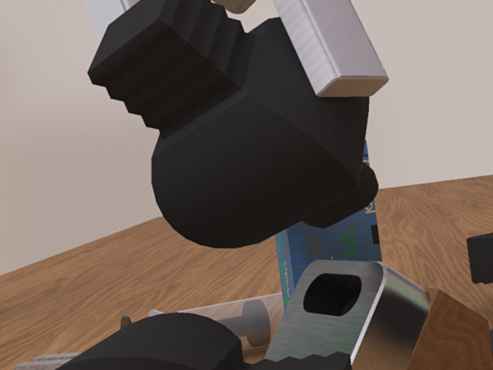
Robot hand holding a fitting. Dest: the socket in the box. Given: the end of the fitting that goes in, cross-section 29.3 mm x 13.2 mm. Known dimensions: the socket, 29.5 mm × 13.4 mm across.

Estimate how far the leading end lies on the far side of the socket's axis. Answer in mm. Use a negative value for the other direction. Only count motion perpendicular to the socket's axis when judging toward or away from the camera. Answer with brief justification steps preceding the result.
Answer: Leading end at (347, 204), socket at (331, 294)
Gap along the axis ≈ 8.0 mm
Pushed straight in, it lands at (366, 217)
Its miss has a component of 10.6 px to the far side
Scale that way ≈ 1.65 px/mm
Offset = 10.6 / 1.65 = 6.4 mm
=> 6.4
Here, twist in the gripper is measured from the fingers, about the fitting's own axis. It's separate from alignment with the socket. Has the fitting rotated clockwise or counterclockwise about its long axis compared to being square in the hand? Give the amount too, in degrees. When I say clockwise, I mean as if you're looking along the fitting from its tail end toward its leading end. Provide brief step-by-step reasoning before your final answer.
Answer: Across its leading end, its midline runs from (317, 220) to (378, 188)
Square in the fingers, that would run from (317, 219) to (378, 188)
So it's rolled about 1° counterclockwise
=> 1° counterclockwise
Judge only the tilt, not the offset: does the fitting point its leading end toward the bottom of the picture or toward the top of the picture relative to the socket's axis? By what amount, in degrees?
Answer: 6° down
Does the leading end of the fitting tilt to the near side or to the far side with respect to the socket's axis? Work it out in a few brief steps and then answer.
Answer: Leading end at (347, 204)
50 mm back along its center line: (231, 106)
If it were straight, that would be at (218, 120)
The difference has a component of 2.5 px to the near side
At about 1.21 px/mm, that's 2.5 / 1.21 = 2.1 mm
Its tail end leans asin(2.1 / 50) = 2° that way, so its leading end points to the far side
=> far side
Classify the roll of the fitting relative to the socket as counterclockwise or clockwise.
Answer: counterclockwise
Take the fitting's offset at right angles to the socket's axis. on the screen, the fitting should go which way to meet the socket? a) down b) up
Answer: a
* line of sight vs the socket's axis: 60°
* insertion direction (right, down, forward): [0.76, 0.52, 0.40]
